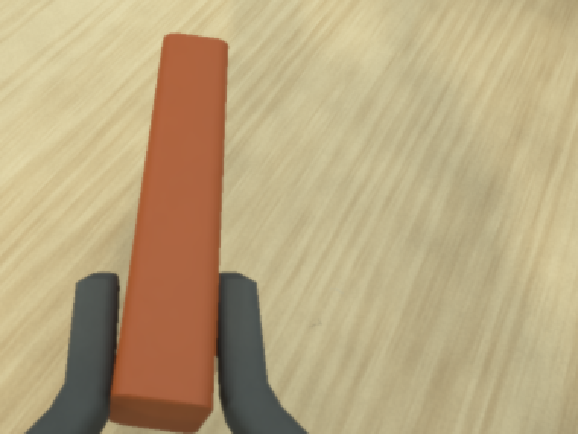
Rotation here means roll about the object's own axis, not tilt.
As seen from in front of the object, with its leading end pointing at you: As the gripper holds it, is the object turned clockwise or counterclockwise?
Counterclockwise

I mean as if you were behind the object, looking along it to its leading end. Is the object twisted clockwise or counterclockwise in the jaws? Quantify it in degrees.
Clockwise, 5 degrees
